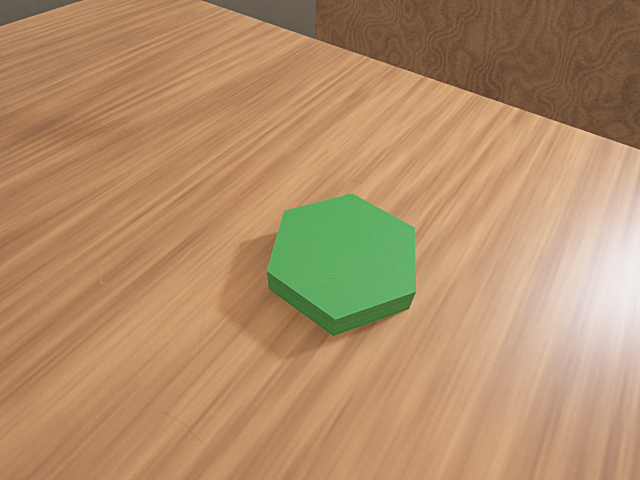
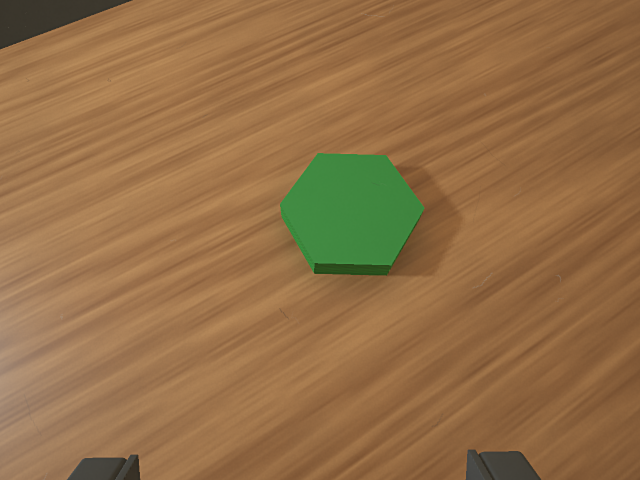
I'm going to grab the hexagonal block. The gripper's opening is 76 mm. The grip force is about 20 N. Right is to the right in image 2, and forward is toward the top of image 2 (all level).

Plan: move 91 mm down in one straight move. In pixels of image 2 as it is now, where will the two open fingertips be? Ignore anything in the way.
[215, 469] and [398, 466]

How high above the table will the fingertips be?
-9 mm

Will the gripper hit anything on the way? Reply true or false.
true

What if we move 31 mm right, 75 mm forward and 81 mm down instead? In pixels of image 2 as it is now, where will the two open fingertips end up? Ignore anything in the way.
[293, 288] and [456, 286]

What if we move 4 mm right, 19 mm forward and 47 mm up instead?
[87, 356] and [562, 351]

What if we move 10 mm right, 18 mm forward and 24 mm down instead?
[211, 406] and [465, 402]

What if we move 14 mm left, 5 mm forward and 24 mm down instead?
[123, 456] and [390, 452]

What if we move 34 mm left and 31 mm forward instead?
[30, 346] and [322, 343]
